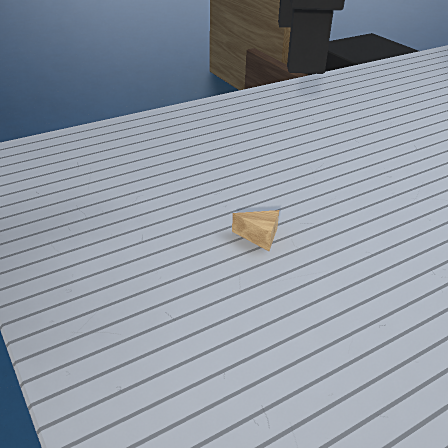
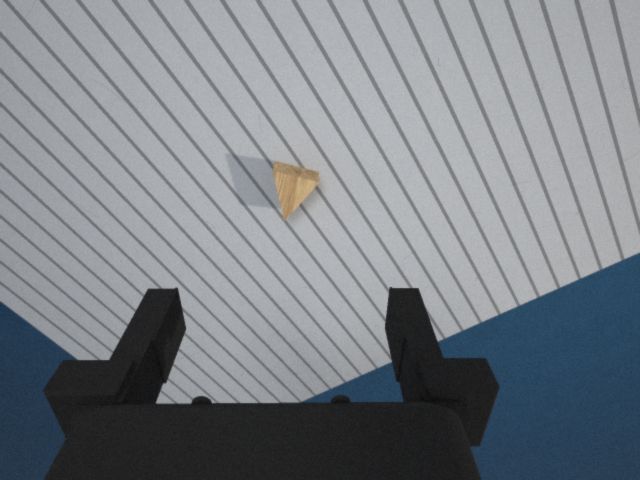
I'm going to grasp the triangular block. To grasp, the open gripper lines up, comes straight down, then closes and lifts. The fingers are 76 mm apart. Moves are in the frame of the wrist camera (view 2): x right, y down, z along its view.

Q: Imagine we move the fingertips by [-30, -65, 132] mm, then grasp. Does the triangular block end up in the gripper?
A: No

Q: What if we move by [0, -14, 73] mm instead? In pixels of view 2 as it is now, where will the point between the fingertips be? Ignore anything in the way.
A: [296, 261]

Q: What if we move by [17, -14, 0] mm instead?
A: [329, 270]
